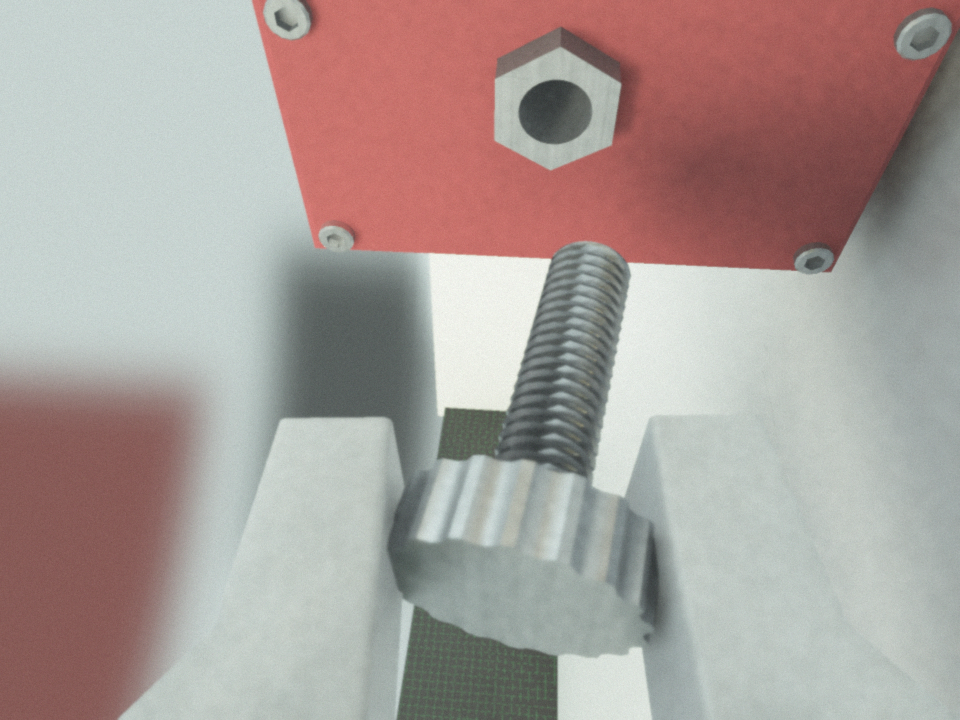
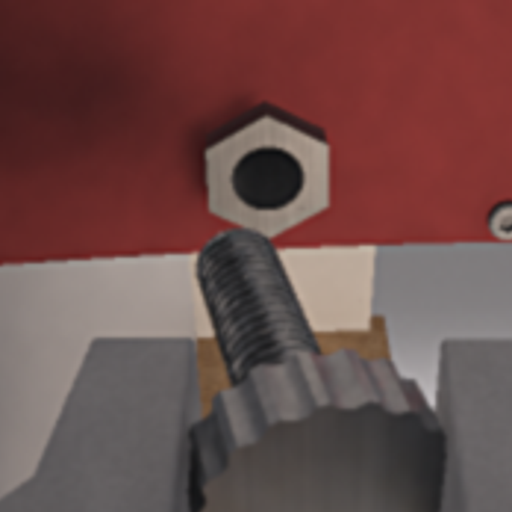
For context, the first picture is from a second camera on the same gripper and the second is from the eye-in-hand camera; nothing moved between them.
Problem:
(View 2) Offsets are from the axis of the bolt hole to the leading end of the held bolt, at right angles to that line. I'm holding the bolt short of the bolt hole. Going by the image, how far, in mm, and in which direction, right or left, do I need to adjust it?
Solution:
5 mm, right

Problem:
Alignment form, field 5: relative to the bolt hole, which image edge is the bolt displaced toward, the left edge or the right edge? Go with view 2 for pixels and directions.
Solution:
Left edge

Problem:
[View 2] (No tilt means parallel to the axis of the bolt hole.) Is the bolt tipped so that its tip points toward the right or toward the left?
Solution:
Its tip points toward the left.

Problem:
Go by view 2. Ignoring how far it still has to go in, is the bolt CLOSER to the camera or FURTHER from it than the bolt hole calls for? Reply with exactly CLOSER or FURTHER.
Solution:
CLOSER
